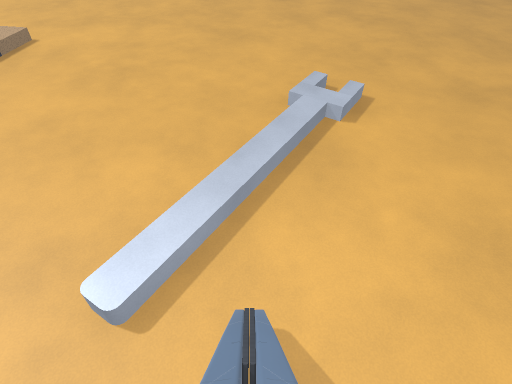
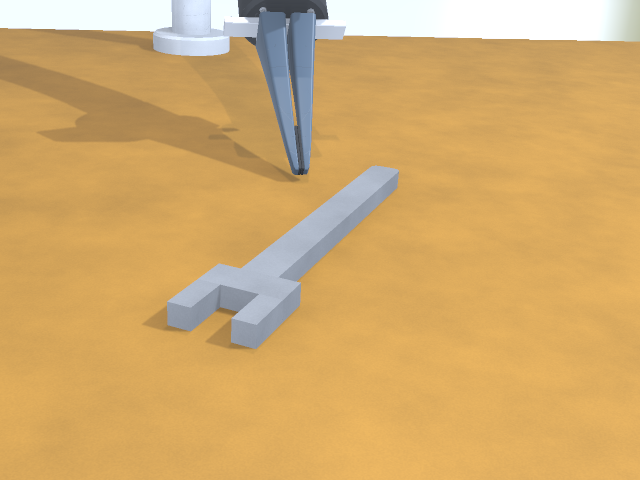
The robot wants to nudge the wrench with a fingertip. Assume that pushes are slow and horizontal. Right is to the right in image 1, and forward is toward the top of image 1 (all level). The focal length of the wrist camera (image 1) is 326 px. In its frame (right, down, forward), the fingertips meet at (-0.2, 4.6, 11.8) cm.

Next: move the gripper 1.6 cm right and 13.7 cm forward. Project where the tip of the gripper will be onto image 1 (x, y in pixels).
(276, 120)

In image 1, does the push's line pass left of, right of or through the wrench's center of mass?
Through it

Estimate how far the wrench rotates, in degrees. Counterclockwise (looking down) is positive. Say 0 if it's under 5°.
0

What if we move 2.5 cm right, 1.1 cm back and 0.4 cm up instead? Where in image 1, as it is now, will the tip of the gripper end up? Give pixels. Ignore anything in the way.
(326, 346)

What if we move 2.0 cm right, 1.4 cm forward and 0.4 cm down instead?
(299, 290)
